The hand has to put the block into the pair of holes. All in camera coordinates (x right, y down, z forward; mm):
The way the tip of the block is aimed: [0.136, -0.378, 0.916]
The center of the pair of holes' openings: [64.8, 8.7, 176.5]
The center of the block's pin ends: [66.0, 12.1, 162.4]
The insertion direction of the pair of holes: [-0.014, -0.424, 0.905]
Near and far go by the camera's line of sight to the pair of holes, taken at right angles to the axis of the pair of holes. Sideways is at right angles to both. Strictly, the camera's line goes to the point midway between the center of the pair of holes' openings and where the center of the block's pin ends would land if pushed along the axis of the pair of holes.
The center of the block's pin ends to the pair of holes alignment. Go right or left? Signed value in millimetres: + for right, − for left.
-3
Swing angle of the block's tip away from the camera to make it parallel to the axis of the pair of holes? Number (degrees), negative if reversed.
-8
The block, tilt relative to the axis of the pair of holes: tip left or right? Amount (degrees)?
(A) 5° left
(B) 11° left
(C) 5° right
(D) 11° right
C
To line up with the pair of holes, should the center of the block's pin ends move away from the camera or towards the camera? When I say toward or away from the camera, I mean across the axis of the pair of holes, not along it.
away
